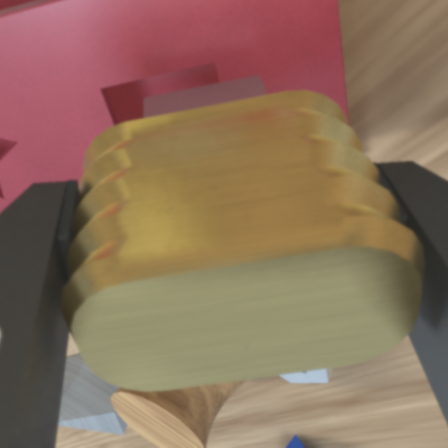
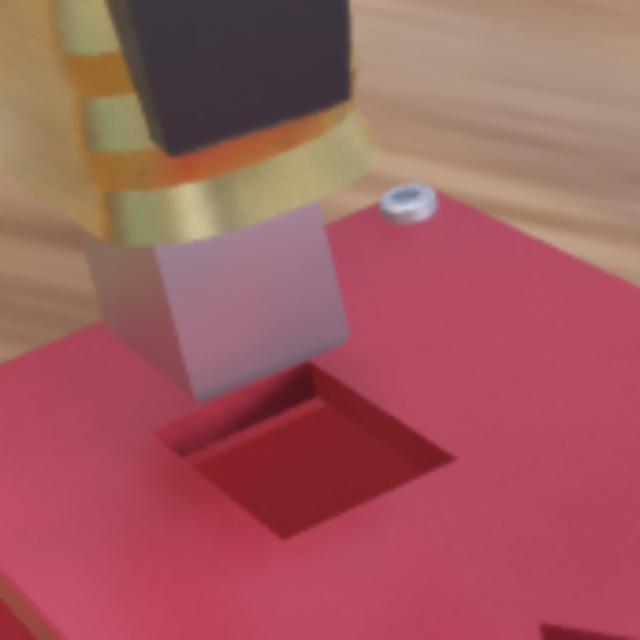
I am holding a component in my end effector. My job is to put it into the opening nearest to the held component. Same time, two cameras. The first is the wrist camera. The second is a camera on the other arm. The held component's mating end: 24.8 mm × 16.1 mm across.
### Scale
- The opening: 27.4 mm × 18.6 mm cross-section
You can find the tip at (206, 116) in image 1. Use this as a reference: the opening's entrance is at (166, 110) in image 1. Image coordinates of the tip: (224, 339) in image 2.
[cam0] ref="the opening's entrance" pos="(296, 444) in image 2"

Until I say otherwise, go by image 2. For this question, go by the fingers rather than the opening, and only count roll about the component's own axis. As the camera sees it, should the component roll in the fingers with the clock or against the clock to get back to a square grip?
with the clock

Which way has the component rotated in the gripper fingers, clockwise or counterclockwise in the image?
Counterclockwise

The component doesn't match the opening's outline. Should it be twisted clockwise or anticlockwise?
anticlockwise

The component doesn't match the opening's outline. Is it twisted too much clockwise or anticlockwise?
clockwise

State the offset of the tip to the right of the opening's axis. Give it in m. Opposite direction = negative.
-0.0046

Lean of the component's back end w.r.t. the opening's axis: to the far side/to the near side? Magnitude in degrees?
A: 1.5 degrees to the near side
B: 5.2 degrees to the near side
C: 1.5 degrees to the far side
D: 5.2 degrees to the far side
D

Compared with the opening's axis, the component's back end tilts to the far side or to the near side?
Far side

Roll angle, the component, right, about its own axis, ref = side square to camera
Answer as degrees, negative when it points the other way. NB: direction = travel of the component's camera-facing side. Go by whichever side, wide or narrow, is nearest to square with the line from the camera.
+17.3

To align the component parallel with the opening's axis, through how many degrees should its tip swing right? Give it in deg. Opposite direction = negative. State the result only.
-1.5

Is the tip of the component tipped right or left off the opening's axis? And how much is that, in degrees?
Right, 1.5 degrees

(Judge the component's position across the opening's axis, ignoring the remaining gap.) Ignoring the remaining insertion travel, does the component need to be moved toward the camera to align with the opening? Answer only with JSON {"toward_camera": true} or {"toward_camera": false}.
{"toward_camera": true}

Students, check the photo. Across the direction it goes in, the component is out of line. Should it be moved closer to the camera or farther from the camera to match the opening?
Closer

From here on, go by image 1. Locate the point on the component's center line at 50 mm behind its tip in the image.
(236, 286)

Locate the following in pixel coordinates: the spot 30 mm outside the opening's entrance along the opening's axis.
(157, 187)

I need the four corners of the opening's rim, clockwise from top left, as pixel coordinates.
(99, 88), (214, 62), (231, 131), (124, 152)

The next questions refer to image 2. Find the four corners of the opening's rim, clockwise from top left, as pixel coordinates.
(149, 431), (308, 360), (458, 459), (283, 541)

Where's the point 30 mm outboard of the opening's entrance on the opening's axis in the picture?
(233, 158)

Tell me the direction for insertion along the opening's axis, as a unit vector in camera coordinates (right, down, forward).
[0.24, 0.86, 0.44]

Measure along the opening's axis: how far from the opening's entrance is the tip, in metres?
0.0083 m

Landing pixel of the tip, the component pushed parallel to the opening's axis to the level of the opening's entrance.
(241, 412)

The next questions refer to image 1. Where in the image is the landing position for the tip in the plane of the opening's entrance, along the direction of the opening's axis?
(206, 98)

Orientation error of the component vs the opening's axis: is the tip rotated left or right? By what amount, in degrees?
Left, 5.3 degrees

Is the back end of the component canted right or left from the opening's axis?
Right
